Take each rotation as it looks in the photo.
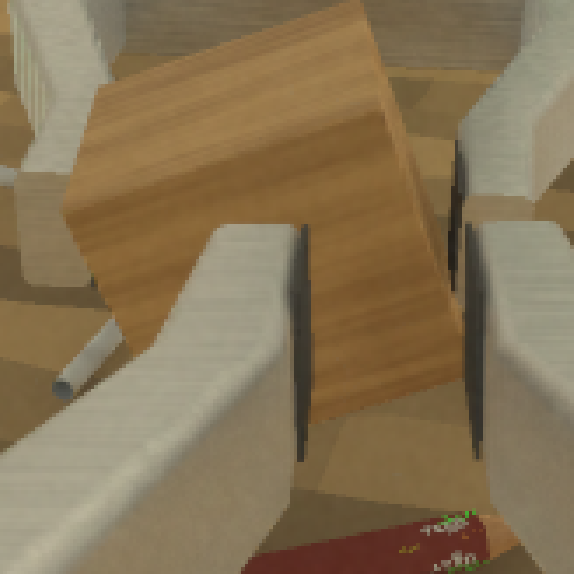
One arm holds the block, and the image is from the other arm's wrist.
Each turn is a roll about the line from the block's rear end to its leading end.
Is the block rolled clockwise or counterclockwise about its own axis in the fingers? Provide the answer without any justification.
counterclockwise
